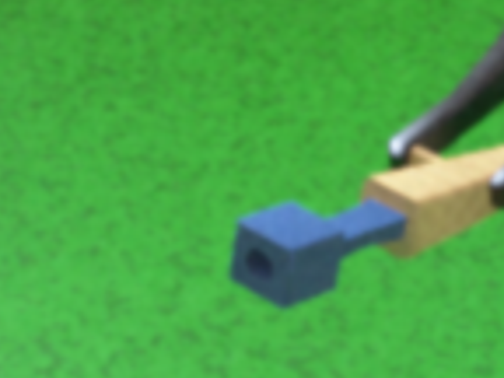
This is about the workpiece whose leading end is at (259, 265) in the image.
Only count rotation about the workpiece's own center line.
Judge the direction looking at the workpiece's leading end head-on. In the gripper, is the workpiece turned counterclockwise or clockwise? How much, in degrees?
Clockwise, 8.5°

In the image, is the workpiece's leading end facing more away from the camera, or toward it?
Toward

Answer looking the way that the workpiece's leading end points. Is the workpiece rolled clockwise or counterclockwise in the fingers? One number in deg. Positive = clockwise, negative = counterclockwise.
-8.5
